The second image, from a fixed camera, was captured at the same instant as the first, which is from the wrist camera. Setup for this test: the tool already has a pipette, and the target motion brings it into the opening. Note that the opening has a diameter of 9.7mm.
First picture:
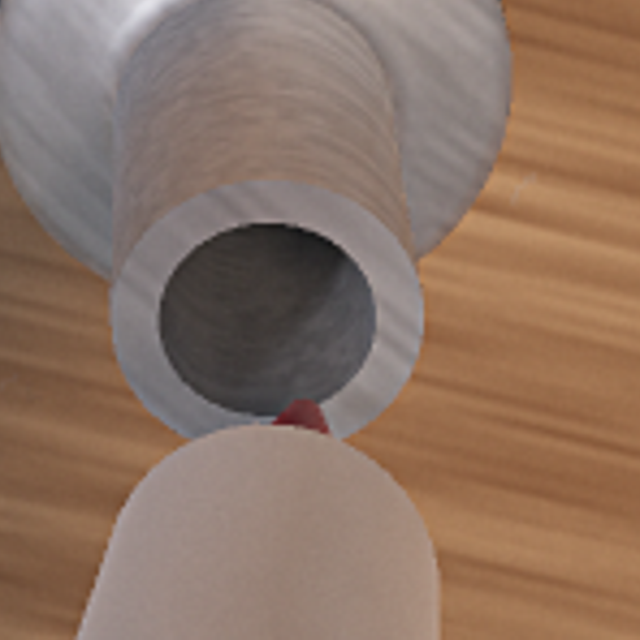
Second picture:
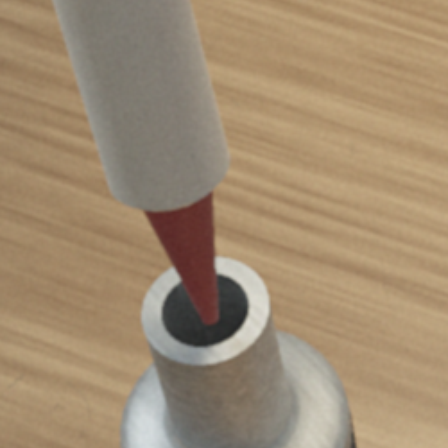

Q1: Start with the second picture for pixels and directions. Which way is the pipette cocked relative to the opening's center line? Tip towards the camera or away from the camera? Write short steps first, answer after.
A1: Tip at (210, 319)
30 mm back along its center line: (148, 96)
If it were straight, that would be at (167, 147)
The difference has a component of 60.7 px away from the camera
At about 7.99 px/mm, that's 60.7 / 7.99 = 7.6 mm
Its back end leans asin(7.6 / 30) = 15° that way, so its tip points towards the camera
So: towards

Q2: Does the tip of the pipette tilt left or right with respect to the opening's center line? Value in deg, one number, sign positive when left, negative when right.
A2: -1

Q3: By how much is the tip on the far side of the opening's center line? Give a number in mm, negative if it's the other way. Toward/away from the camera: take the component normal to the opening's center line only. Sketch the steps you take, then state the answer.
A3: The second picture: tip at (210, 319), opening at (205, 309)
The first picture: tip at (303, 417), opening at (267, 320)
Let g be the gap along the axis, d the offset away from the second picture's camera, and s the offset to the right in the second picture
s ≈ 0.3 mm
In the second picture it looks -1.1 mm out along the axis: 0.56 g + 0.83 d = -1.1
In the first picture it looks 4.2 mm out along the axis: 0.49 g - 0.83 d - 0.25 s = 4.2
Solving: g = 3.0 mm, d = -3.4 mm
So: -3.4
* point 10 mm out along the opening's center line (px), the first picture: (276, 441)
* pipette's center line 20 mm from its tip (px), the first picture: (272, 581)
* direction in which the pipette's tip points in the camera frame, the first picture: [0.11, -0.06, 0.99]
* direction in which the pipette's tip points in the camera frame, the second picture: [0.16, 0.79, 0.59]
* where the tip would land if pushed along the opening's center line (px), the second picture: (214, 334)
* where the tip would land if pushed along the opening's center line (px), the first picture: (300, 381)
